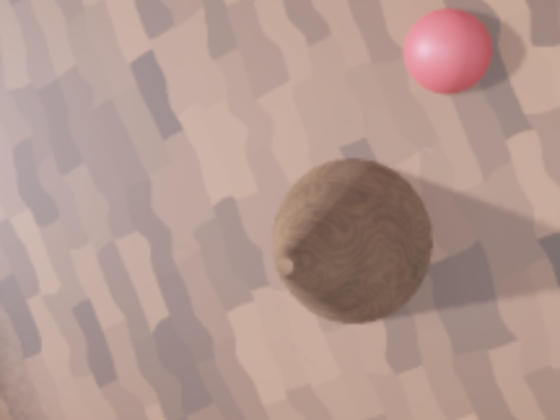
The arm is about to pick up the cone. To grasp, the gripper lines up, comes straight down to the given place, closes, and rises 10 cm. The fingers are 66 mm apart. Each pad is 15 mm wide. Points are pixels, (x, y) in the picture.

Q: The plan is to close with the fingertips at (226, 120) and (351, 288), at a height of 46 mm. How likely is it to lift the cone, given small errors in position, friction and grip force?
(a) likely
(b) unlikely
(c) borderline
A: c
